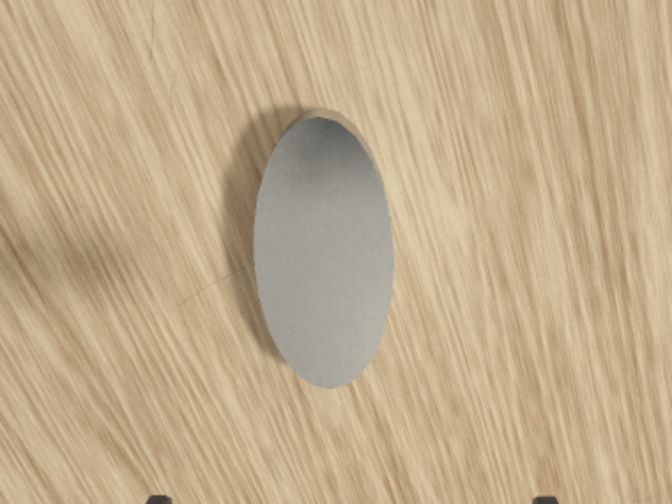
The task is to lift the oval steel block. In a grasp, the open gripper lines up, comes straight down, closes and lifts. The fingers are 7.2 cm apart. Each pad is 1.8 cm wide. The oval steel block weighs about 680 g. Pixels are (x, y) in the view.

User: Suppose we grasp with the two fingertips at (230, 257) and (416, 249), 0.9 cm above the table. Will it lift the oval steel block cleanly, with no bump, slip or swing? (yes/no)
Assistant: yes
